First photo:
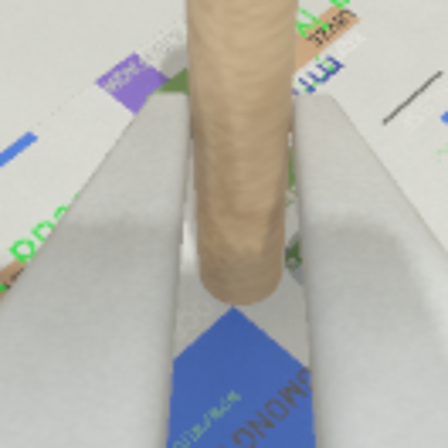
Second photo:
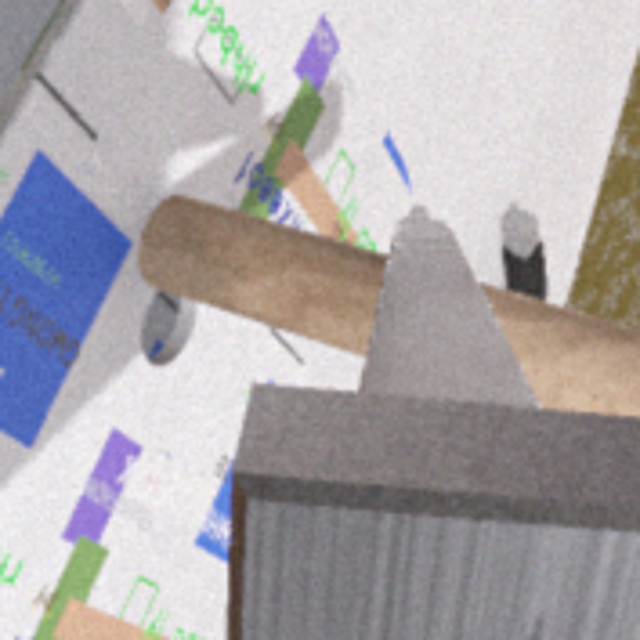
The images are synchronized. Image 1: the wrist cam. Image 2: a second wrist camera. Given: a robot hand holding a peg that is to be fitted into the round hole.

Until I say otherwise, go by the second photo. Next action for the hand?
Shift the peg 10.0 mm down in the image and 8.8 mm away from the camera. Then push it straight in.
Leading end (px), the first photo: (240, 269)
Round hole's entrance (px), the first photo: (326, 257)
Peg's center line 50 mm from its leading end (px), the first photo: (241, 46)
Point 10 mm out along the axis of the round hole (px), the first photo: (331, 221)
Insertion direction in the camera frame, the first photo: [0.01, 0.58, 0.81]
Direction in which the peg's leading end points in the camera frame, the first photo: [0.01, 0.58, 0.82]
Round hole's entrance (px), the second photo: (170, 322)
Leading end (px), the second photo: (168, 241)
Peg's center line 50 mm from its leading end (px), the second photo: (525, 353)
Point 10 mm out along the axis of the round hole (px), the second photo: (230, 343)
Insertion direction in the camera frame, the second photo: [-0.88, -0.29, 0.38]
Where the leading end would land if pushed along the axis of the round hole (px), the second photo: (159, 238)
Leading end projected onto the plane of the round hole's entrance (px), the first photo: (240, 273)
